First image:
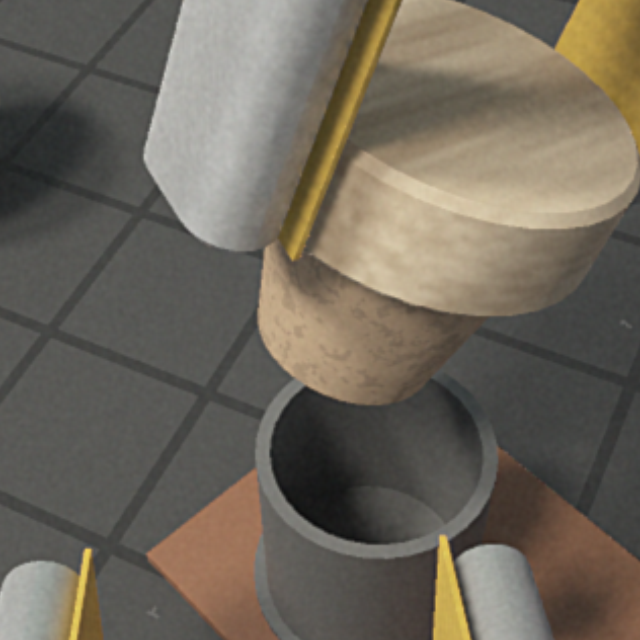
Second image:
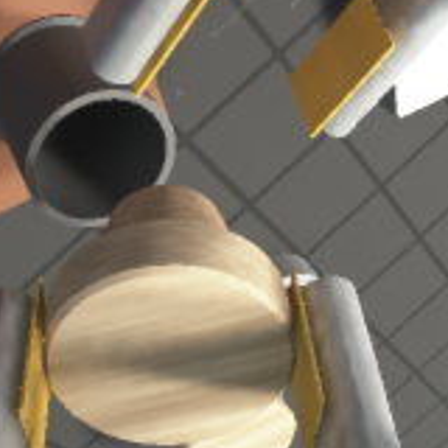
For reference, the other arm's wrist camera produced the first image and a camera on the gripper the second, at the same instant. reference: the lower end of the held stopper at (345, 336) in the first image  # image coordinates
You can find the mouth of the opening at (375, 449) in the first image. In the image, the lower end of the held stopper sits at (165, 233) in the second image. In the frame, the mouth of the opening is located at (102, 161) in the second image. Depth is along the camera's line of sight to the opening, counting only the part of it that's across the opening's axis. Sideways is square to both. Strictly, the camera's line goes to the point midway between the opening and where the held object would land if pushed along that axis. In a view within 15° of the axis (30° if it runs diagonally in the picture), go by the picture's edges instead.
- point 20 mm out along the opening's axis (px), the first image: (380, 360)
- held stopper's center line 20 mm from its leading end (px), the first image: (407, 204)
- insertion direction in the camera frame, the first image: [0.03, 0.60, 0.80]
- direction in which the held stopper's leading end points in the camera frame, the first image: [-0.29, 0.69, 0.67]
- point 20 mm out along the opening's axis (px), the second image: (136, 215)
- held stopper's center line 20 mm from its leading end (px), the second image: (167, 305)
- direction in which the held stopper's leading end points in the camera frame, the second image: [-0.03, -0.51, 0.86]
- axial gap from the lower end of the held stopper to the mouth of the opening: 25 mm
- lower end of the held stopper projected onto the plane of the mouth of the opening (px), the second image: (120, 165)
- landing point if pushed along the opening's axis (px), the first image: (344, 450)
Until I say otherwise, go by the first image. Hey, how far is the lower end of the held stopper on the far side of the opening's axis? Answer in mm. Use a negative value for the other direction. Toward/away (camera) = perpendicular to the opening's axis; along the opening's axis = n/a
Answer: 0
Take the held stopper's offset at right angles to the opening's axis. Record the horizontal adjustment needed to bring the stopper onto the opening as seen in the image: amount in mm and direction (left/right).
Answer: 4 mm right
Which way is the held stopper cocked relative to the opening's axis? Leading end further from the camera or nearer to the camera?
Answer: nearer
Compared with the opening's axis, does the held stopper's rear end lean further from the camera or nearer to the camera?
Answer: further
